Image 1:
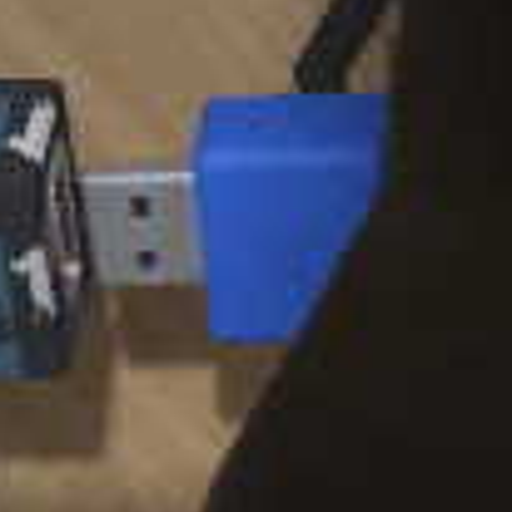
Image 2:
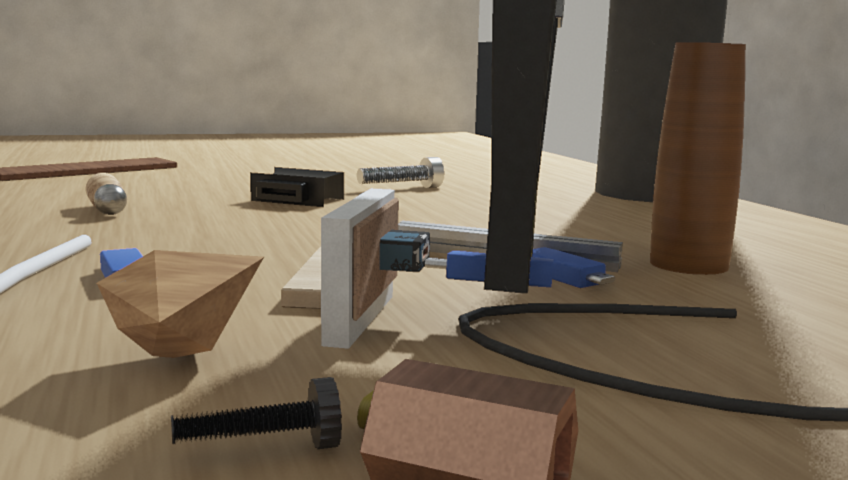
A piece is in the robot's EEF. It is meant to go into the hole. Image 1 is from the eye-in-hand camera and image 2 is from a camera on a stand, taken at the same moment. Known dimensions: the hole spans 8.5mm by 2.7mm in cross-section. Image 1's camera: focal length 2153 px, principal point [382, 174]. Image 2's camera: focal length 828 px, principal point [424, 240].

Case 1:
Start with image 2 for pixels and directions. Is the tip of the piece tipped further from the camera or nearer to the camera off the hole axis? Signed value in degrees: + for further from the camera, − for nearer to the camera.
-2
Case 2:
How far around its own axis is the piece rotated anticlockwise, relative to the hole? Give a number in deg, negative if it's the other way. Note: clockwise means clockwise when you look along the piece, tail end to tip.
-9
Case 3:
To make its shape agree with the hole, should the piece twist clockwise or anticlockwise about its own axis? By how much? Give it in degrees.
Anticlockwise, 9 deg
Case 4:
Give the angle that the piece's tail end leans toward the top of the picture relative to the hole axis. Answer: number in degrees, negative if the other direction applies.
-1
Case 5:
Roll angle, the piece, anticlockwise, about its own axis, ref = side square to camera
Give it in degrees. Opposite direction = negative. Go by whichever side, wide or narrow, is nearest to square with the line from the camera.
5
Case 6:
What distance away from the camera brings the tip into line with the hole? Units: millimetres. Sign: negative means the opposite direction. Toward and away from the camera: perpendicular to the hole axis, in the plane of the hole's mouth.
1
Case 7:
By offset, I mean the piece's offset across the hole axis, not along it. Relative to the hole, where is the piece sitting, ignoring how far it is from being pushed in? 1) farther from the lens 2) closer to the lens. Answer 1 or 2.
2
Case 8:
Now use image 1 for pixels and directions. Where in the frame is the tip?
[90, 223]
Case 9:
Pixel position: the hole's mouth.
[65, 230]
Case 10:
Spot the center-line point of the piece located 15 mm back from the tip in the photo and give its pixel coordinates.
[344, 217]
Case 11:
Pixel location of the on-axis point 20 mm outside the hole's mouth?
[414, 233]
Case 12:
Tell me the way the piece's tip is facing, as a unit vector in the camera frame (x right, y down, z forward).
[-1.00, 0.03, 0.06]
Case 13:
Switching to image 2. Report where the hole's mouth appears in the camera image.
[425, 251]
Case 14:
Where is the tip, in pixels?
[426, 262]
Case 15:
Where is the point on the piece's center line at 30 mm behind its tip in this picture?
[524, 270]
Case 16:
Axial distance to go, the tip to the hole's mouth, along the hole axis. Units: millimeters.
1 mm
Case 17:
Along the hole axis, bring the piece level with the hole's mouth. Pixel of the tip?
[423, 262]
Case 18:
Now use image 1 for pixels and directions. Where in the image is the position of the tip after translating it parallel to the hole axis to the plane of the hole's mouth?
[78, 223]
